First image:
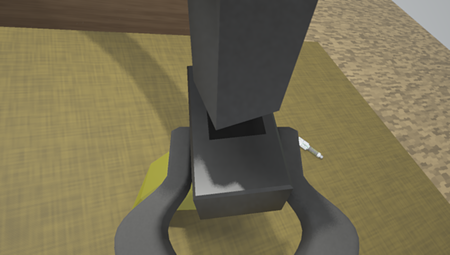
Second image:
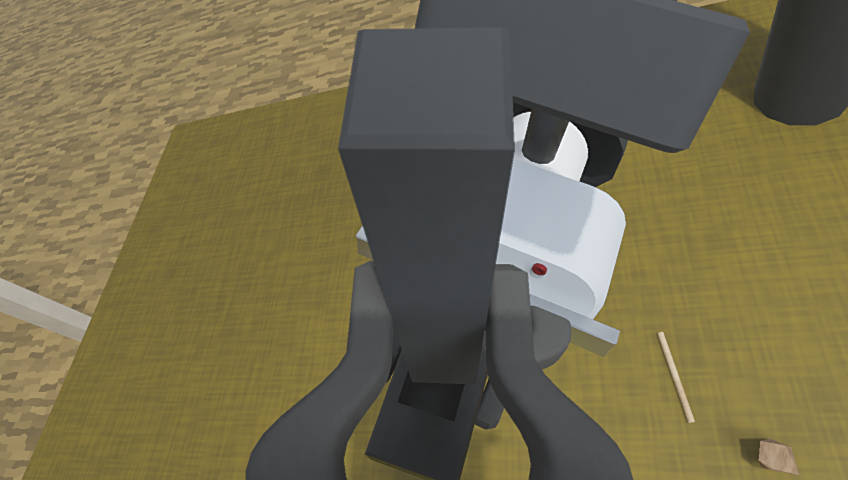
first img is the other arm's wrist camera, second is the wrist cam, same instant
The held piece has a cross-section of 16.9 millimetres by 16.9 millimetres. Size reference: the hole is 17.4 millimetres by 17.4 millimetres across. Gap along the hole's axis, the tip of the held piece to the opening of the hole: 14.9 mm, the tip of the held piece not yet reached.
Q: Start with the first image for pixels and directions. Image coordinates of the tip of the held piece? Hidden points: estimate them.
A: [234, 97]
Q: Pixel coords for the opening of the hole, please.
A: [234, 114]
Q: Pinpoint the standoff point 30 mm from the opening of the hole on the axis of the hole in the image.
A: [235, 35]
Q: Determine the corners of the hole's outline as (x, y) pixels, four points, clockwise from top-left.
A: [205, 95], [256, 90], [266, 134], [209, 140]
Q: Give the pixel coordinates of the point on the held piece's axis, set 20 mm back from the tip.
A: [242, 32]
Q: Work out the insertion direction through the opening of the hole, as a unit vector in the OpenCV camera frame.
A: [0.02, 0.55, 0.83]
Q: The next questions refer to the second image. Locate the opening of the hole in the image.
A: [434, 382]
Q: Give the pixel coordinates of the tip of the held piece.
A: [444, 353]
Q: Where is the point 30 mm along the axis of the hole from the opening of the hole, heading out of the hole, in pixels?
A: [438, 356]
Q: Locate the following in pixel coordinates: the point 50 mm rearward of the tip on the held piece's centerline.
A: [440, 277]
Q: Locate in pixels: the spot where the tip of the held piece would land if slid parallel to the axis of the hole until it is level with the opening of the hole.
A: [442, 366]
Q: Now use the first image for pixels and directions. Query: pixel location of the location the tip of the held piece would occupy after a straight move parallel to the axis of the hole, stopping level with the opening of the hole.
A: [234, 128]
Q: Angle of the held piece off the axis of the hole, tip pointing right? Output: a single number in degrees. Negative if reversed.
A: -4
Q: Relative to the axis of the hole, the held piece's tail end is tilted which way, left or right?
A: Right
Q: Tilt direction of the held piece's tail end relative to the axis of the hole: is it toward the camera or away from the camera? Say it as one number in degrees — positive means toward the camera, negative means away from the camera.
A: -1
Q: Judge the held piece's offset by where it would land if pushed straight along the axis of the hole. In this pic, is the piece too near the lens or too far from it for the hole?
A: Too near
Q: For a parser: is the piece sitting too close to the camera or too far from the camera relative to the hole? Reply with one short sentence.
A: It is too close to the camera.
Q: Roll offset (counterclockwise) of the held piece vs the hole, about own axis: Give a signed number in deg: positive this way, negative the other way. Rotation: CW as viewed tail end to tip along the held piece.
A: 15
